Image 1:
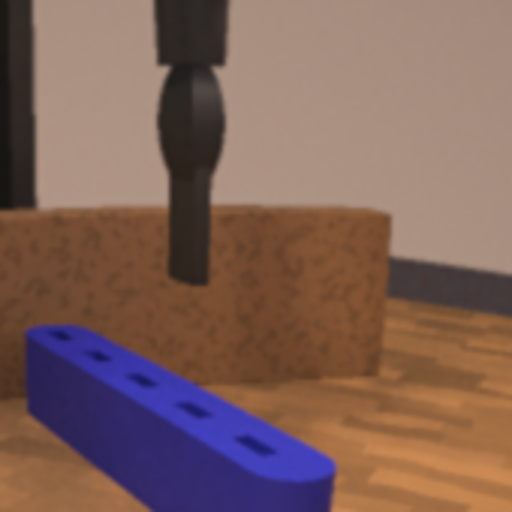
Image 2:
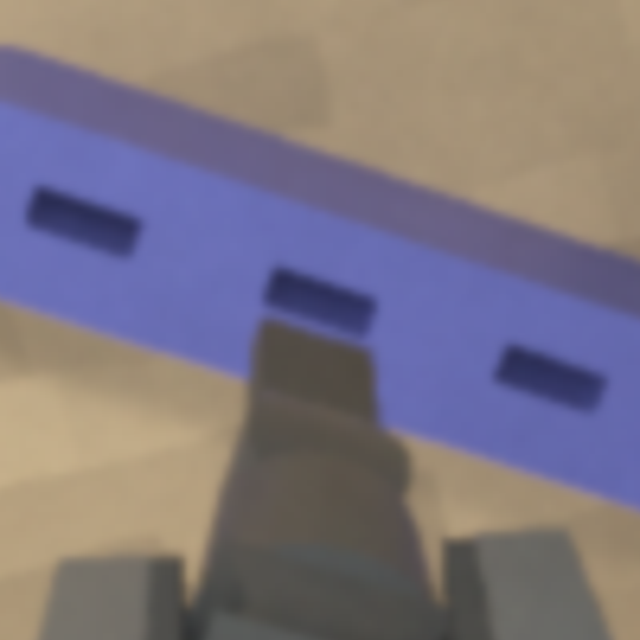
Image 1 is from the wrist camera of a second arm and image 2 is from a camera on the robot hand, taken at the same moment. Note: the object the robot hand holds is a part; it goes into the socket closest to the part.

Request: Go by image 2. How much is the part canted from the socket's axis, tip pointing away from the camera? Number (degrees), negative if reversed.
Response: 1
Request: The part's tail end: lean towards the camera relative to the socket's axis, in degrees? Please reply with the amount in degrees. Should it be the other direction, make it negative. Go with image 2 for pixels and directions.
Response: 1
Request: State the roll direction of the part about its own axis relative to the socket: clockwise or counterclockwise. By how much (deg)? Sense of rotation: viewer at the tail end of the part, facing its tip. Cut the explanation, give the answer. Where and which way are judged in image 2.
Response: counterclockwise, 1°
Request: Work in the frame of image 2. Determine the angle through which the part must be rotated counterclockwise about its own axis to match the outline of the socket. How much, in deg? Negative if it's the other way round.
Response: -1
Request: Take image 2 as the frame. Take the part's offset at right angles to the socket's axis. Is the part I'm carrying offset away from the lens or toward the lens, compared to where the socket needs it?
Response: It's offset toward the lens.
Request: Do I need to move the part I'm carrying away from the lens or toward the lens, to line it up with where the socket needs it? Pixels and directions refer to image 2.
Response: I need to move it away from the lens.
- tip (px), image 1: (188, 281)
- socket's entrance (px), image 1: (193, 409)
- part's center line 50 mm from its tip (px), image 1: (191, 24)
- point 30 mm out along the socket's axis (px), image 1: (197, 267)
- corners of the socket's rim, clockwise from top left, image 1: (172, 403), (189, 401), (215, 415), (197, 418)
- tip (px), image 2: (312, 351)
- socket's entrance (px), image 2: (320, 302)
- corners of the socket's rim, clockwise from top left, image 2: (274, 263), (381, 299), (366, 340), (259, 304)
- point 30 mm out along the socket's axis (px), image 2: (327, 410)
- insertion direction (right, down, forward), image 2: [-0.01, -0.45, 0.89]
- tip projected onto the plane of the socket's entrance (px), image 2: (307, 255)
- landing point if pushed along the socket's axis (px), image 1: (184, 415)
